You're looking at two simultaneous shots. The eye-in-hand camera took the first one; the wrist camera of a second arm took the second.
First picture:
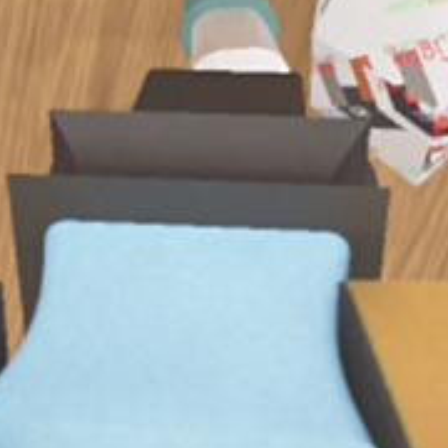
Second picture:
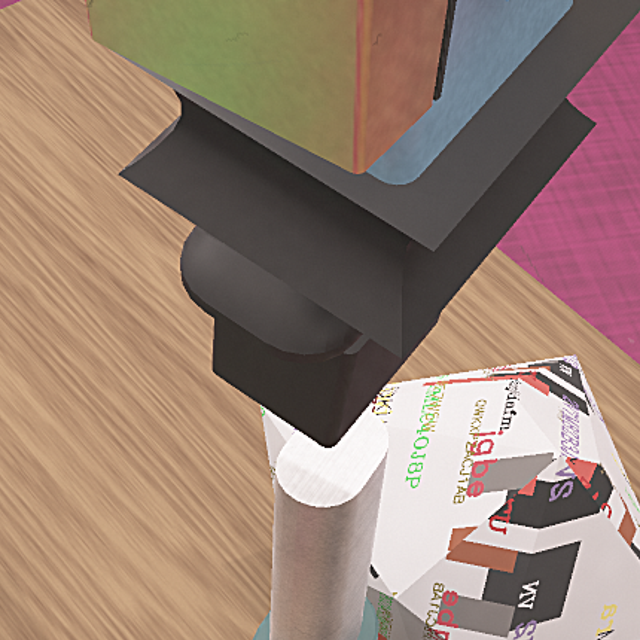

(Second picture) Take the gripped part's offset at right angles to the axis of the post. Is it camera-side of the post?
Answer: Yes.
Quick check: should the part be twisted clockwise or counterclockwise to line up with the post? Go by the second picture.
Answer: counterclockwise
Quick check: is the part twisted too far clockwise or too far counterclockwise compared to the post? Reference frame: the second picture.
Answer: clockwise
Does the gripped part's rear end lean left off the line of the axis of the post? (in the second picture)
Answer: No
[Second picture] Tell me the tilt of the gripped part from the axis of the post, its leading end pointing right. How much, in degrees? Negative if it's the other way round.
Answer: -4
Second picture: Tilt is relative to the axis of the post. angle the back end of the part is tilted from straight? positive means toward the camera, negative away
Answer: +8°
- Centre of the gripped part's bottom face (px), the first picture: (223, 122)
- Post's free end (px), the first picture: (240, 82)
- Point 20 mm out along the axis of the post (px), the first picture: (246, 111)
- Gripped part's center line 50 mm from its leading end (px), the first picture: (195, 321)
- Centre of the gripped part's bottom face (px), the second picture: (326, 343)
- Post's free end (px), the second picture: (332, 453)
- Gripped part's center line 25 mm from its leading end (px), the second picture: (352, 211)
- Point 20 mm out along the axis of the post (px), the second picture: (341, 358)
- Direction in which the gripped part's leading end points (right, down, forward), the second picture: [-0.08, 0.47, 0.88]
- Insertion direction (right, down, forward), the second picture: [-0.03, 0.59, 0.81]
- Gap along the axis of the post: 26.6 mm
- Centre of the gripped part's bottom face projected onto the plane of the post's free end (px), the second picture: (316, 472)
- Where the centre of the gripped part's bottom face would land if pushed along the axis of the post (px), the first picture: (219, 82)
